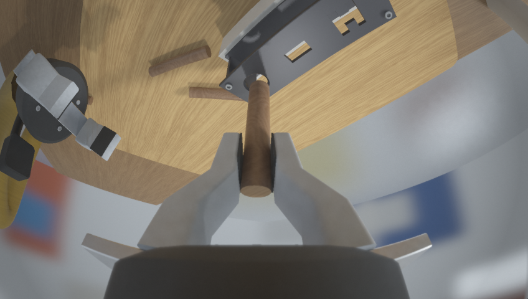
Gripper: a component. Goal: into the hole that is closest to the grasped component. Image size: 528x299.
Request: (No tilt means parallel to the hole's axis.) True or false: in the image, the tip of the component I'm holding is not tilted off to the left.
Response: True
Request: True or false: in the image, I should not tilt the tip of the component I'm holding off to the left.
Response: False
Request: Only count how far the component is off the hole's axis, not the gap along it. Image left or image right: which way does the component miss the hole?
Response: Image right
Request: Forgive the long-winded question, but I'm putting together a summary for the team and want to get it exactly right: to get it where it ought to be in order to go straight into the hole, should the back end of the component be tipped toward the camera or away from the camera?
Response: Away
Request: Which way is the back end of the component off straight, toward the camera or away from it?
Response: Toward the camera, by 7°.
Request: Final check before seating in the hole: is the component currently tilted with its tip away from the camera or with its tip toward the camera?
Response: It is tilted with its tip 7° away from the camera.
